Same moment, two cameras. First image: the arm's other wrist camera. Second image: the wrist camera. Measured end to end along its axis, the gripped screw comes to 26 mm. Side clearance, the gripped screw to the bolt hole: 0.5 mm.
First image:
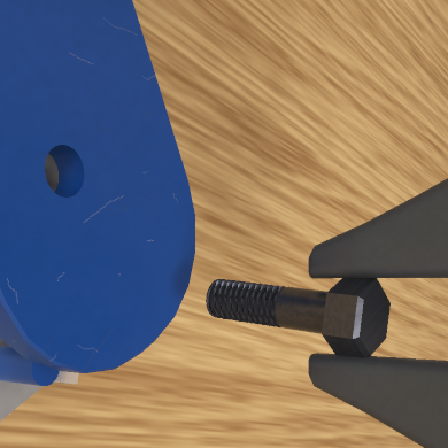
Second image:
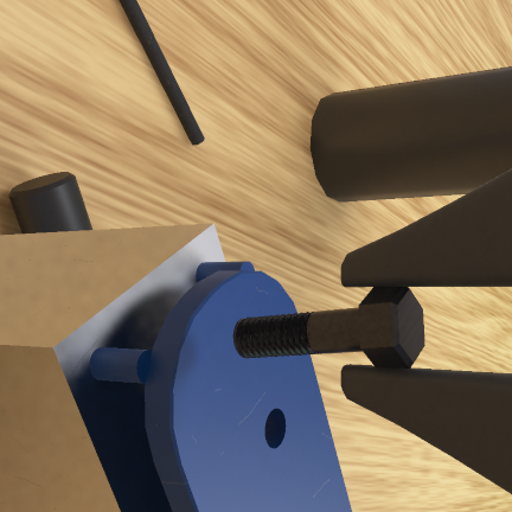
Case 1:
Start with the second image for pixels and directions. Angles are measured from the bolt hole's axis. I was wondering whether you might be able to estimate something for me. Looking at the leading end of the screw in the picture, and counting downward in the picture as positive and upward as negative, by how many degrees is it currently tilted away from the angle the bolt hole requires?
+5.3°
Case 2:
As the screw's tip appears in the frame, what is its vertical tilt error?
Tip tilted down
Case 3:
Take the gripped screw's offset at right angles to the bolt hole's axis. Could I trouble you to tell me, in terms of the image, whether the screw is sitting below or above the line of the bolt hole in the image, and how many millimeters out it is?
Above, 13.6 mm
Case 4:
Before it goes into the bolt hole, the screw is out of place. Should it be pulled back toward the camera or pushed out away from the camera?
Pushed out
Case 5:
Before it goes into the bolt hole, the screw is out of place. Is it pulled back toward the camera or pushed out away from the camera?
Pulled back
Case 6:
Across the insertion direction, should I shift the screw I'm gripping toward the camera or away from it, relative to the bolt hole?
I should shift it away from the camera.
